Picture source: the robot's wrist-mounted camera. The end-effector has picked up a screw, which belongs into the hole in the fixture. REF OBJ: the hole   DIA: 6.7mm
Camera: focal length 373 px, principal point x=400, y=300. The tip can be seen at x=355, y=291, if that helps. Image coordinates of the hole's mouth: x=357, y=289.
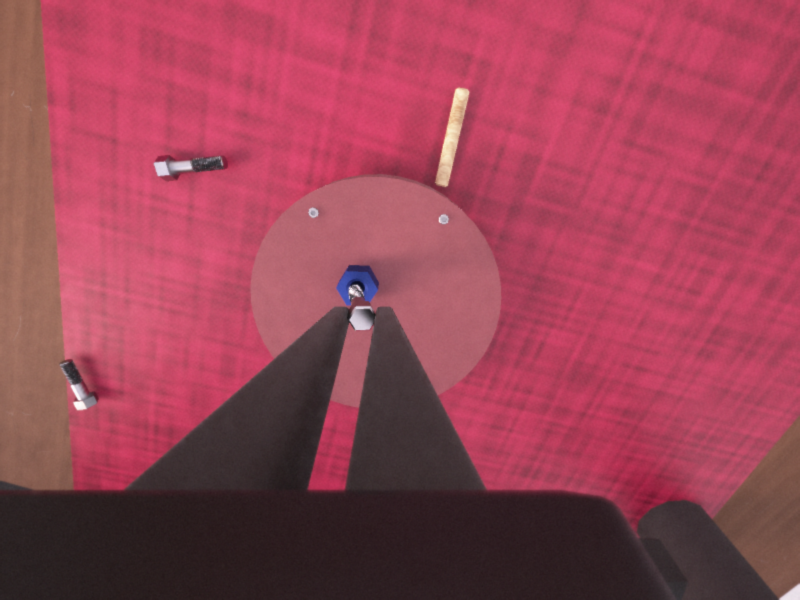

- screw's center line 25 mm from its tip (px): x=361, y=314
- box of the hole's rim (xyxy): [349, 281, 364, 296]
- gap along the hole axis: 5 mm
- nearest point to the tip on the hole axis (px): x=355, y=293
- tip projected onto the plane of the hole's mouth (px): x=356, y=287

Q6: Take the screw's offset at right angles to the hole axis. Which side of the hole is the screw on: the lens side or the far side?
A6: the lens side

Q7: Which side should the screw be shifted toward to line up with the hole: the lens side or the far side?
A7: the far side

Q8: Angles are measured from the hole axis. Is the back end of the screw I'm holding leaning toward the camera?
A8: Yes.

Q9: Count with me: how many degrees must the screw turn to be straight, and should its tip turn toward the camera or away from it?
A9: 4 degrees, toward the camera.
